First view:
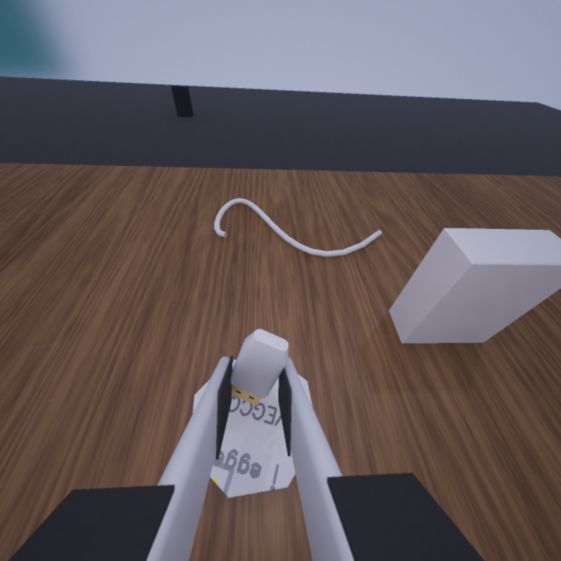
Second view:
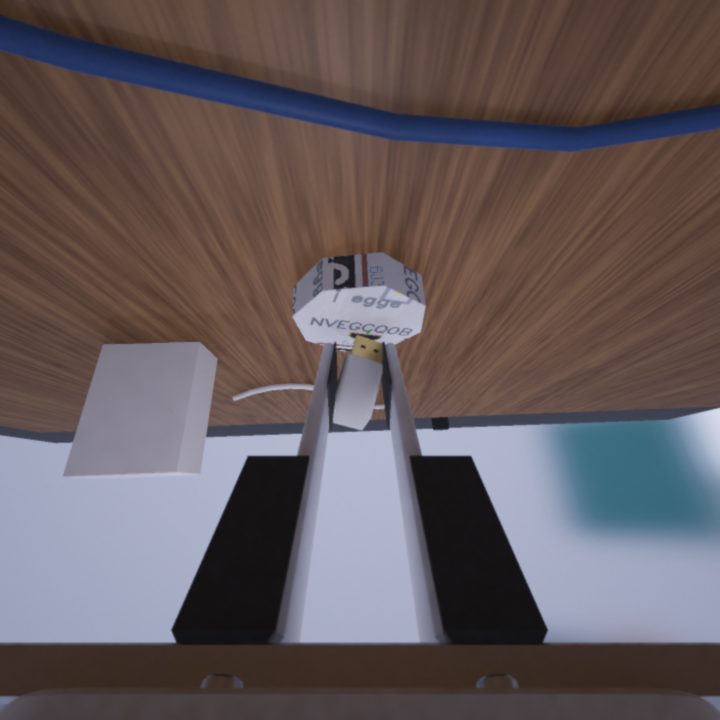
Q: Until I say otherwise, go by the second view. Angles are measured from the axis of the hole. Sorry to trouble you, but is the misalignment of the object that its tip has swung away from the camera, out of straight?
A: No
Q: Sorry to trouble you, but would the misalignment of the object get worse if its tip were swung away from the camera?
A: No
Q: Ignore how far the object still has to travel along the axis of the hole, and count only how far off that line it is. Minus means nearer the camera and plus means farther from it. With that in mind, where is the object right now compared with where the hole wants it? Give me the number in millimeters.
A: -5 mm
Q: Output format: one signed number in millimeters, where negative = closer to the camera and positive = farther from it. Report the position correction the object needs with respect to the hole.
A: 5
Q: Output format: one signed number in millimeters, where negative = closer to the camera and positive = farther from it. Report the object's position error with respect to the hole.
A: -5
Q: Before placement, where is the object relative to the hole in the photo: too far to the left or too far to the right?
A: It's too far to the right.
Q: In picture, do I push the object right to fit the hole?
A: No
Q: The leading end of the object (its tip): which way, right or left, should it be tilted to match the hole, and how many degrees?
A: Left, 17.9°
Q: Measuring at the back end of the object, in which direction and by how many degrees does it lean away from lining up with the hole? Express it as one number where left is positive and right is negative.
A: +17.9°
